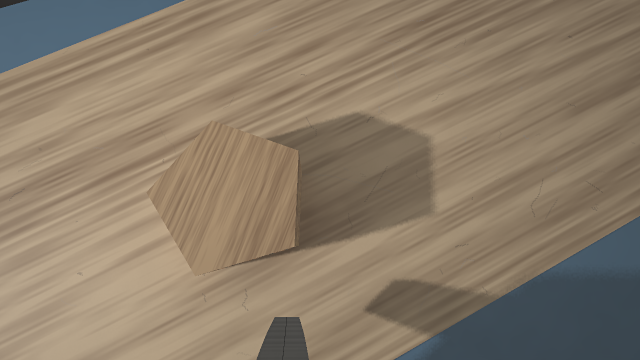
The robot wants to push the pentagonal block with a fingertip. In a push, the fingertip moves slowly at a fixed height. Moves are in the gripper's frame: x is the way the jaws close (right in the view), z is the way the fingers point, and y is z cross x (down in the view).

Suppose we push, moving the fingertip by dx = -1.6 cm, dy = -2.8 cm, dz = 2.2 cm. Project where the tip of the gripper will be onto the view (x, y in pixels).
(252, 236)

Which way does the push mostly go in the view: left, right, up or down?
up

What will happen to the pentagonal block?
It slides along with almost no turn.

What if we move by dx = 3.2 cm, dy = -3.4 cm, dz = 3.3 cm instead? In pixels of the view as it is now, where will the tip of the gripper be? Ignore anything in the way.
(362, 211)

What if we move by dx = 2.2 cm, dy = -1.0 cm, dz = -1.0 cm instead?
(345, 330)

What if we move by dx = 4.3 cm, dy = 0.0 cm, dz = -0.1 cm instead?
(395, 329)
